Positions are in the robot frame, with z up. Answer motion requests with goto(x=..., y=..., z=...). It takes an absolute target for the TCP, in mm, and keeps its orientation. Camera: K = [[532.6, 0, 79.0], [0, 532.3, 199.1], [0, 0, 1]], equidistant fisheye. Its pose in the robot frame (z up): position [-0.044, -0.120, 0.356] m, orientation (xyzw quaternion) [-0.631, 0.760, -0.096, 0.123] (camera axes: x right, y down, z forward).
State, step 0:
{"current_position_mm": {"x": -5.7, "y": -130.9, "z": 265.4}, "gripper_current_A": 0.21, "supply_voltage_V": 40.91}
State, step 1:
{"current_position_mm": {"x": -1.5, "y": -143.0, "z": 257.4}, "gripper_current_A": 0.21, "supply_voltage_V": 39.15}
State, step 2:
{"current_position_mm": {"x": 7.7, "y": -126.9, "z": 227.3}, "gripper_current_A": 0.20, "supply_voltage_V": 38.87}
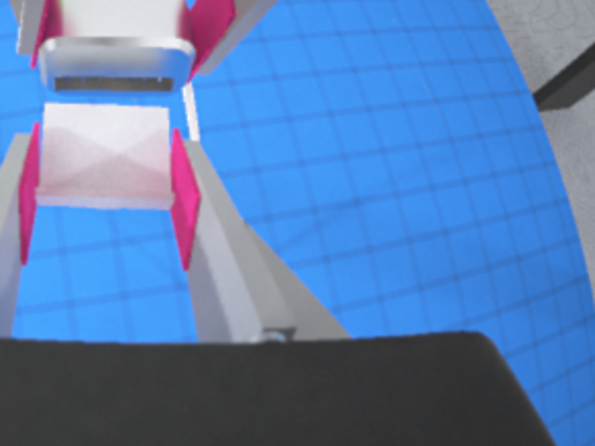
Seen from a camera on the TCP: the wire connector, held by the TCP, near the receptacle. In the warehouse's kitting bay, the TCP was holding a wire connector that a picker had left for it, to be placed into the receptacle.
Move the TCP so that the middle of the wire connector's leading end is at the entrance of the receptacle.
goto(x=14.8, y=-130.5, z=228.2)
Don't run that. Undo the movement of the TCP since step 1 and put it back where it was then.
goto(x=-1.5, y=-143.0, z=257.4)
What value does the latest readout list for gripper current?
0.20 A
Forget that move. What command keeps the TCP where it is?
goto(x=7.7, y=-126.9, z=227.3)
